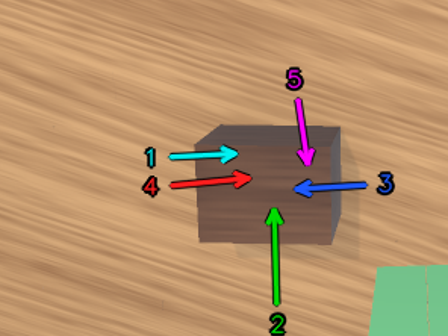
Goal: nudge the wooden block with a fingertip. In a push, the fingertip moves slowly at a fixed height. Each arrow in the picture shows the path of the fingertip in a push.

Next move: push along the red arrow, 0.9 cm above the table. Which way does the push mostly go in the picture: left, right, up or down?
right

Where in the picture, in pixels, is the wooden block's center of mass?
(273, 181)

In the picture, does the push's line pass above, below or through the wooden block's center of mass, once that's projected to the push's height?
Through it

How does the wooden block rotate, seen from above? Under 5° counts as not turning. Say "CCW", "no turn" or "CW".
no turn
